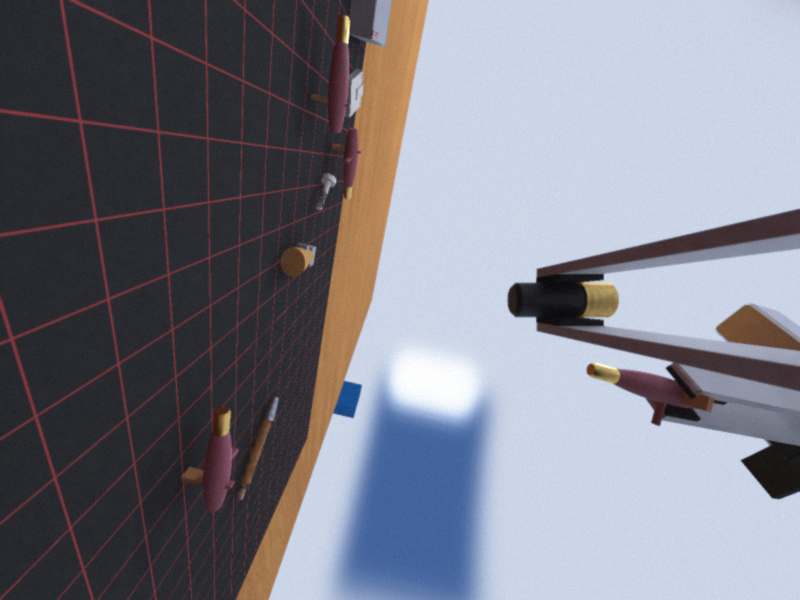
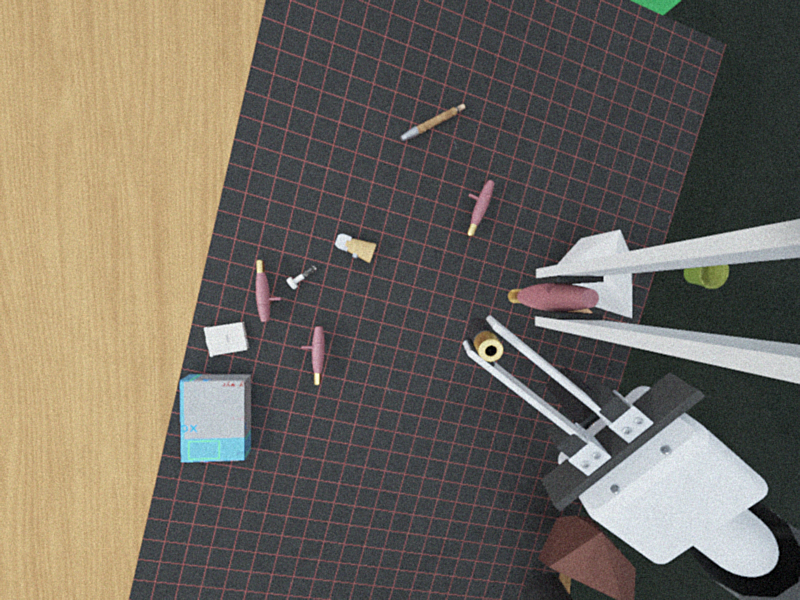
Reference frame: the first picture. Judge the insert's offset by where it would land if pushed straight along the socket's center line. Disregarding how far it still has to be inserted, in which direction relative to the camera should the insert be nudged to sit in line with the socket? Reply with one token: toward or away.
toward

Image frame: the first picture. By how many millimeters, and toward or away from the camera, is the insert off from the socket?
15.0 mm away from the camera.

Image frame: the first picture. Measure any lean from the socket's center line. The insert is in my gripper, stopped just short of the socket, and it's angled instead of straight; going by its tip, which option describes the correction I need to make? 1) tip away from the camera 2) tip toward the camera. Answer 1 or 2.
1

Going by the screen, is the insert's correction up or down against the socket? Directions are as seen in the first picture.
The correction is up on the screen.

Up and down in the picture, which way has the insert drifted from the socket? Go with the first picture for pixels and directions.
Down

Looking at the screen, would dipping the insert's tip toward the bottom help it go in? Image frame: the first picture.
Yes
